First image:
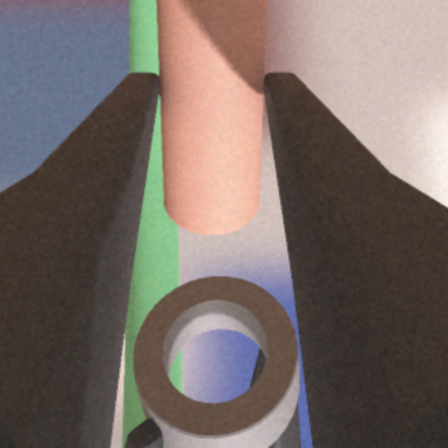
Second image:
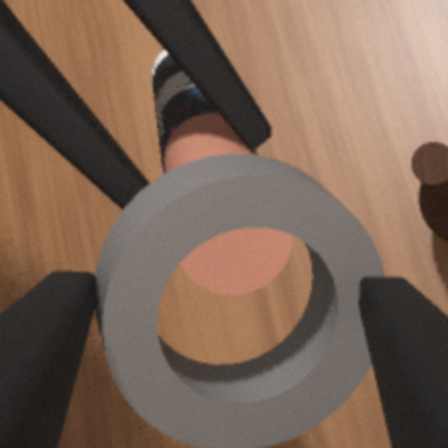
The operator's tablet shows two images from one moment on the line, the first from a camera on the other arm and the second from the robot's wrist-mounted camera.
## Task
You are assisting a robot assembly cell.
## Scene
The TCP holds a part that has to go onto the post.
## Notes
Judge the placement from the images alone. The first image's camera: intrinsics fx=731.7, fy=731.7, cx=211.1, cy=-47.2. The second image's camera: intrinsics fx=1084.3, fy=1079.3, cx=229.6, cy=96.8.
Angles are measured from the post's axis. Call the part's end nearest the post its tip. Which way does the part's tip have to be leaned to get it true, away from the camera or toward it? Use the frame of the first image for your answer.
Away
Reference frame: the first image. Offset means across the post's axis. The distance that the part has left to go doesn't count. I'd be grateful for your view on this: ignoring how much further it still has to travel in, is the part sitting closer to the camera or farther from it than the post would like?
closer
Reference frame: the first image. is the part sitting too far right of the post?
yes
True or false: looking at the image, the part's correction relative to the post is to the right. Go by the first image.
False
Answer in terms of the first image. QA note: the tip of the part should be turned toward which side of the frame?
Right
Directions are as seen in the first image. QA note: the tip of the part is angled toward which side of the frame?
Left
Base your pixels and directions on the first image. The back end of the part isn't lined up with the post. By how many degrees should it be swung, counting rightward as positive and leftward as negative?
-5°
